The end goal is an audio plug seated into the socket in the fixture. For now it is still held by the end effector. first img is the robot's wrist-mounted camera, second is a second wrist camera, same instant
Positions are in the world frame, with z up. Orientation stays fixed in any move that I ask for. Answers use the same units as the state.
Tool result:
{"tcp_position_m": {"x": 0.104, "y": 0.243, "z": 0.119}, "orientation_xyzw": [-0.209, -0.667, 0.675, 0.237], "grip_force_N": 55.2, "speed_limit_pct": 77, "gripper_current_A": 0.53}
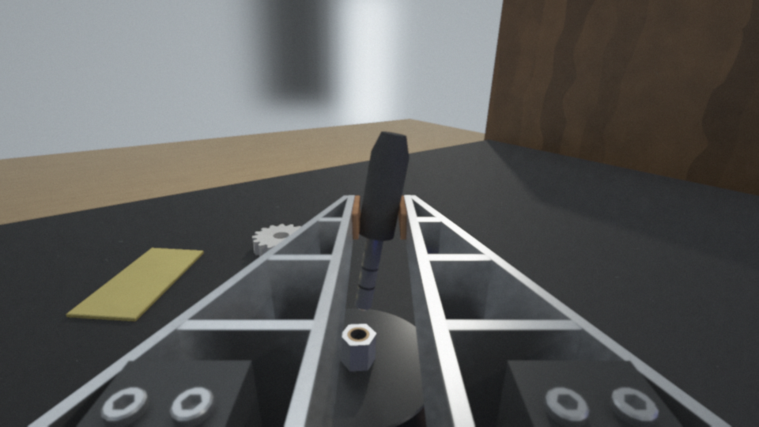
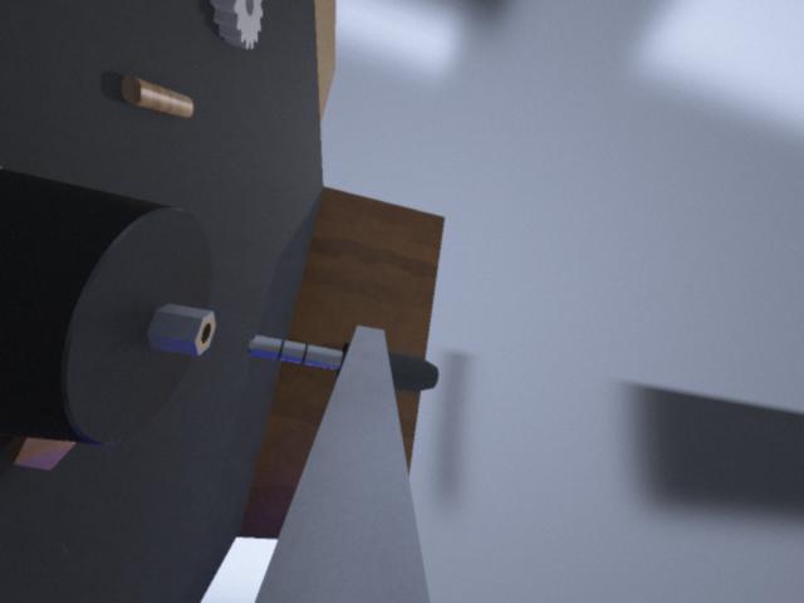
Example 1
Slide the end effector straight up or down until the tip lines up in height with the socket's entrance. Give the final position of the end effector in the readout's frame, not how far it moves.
{"x": 0.104, "y": 0.243, "z": 0.106}

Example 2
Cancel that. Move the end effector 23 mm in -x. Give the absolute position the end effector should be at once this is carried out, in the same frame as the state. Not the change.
{"x": 0.081, "y": 0.243, "z": 0.119}
